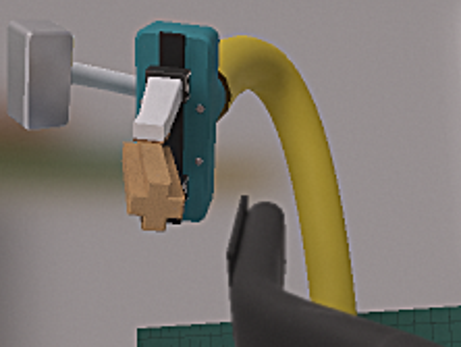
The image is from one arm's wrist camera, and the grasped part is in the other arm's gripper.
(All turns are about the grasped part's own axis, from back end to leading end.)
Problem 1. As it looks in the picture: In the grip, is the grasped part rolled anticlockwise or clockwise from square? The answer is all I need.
Clockwise

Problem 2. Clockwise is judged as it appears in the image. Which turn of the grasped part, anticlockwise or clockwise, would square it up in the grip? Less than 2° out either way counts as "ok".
Anticlockwise

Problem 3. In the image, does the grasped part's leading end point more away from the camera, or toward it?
Toward

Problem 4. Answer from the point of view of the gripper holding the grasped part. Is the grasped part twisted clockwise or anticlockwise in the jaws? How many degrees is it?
Anticlockwise, 6°
